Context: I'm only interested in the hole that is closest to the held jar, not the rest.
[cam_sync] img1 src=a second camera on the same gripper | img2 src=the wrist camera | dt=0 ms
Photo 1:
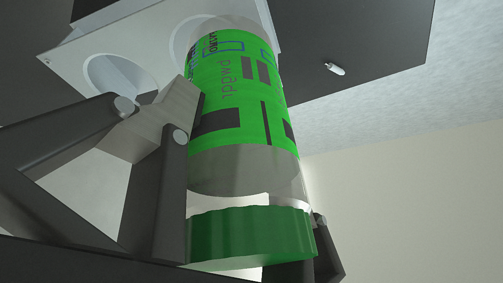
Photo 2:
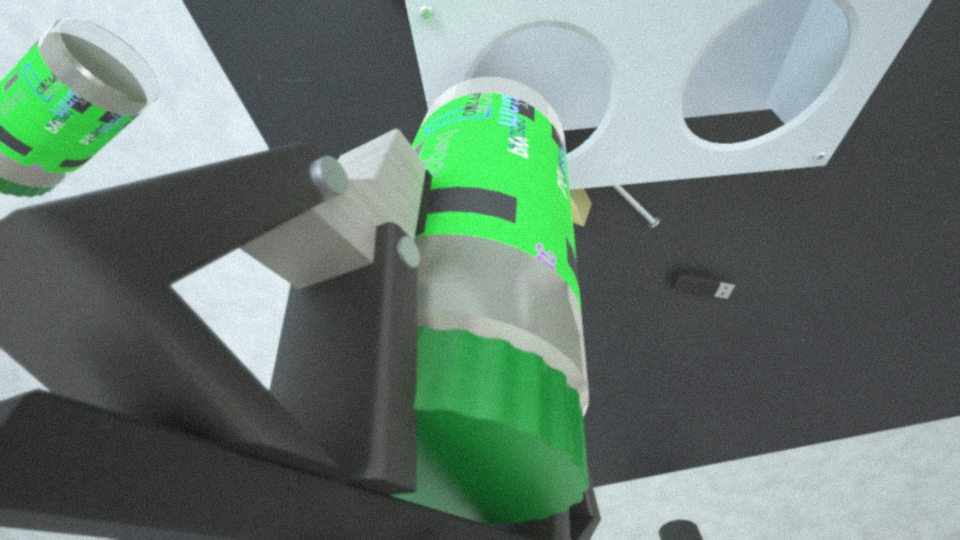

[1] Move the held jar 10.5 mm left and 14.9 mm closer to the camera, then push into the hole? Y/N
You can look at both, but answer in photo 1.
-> No. That move goes the wrong way. Tilt the held jar's tail end 9° left, pivoting on its leading end. Move the held jar 10.5 mm left and 14.9 mm farther from the camera. Then guide it straight in.
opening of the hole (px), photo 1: (211, 57)
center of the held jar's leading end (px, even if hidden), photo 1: (230, 55)
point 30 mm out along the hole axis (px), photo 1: (203, 87)
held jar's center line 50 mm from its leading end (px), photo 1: (235, 124)
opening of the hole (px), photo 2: (538, 106)
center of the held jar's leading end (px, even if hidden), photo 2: (491, 148)
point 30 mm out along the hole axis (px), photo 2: (549, 157)
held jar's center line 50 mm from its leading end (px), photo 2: (476, 244)
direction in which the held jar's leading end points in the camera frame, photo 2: [0.10, -0.69, 0.71]
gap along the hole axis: 14.2 mm
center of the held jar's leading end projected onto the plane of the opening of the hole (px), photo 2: (490, 126)
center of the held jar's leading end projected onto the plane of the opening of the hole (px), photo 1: (232, 41)
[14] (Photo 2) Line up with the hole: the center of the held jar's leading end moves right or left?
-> right
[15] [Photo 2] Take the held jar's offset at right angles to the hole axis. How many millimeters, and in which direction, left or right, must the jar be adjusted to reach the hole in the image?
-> 17.7 mm, right
